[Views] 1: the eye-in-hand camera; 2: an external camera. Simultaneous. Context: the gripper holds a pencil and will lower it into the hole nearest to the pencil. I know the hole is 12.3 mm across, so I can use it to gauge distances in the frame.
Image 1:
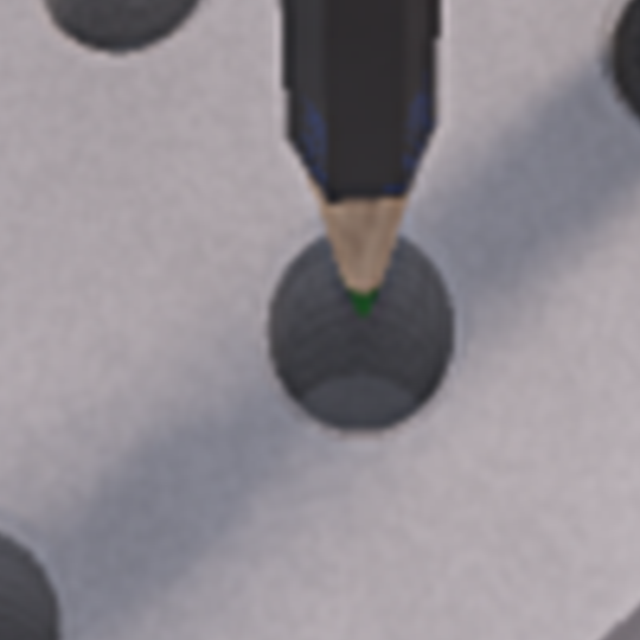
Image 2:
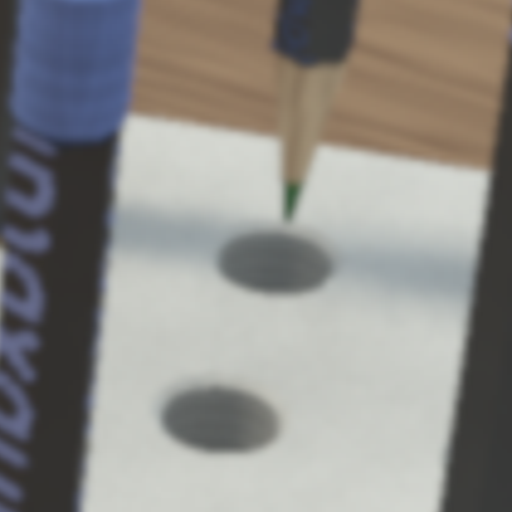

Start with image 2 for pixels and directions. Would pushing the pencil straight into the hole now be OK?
Yes. It's lined up and straight, so push it straight in.
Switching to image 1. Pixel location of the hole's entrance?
(361, 319)
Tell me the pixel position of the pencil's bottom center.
(363, 310)
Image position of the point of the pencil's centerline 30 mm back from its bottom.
(361, 52)
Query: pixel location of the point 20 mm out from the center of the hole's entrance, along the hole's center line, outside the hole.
(364, 157)
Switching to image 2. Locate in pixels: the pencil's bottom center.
(288, 219)
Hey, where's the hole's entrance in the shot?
(275, 257)
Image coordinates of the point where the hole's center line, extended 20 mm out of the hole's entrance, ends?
(295, 95)
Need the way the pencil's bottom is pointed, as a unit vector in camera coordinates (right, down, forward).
[0.01, 0.73, 0.68]
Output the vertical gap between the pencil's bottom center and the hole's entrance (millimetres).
4.2 mm
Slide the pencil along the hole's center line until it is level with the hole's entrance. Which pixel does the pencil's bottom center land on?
(283, 252)
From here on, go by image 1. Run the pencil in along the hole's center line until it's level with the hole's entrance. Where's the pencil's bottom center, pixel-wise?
(362, 342)
